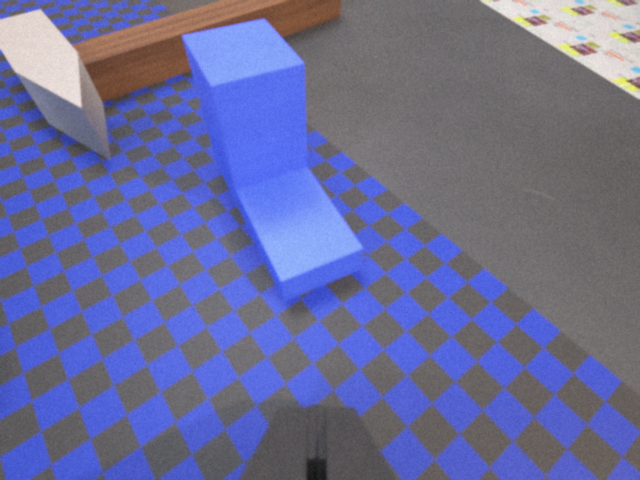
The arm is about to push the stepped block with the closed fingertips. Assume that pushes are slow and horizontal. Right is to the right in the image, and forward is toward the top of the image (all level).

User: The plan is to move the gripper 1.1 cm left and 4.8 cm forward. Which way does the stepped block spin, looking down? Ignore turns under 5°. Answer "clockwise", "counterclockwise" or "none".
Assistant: none

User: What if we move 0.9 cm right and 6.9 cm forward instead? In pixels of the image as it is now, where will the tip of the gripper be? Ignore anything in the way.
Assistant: (342, 215)

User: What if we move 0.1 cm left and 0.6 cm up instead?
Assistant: (312, 425)
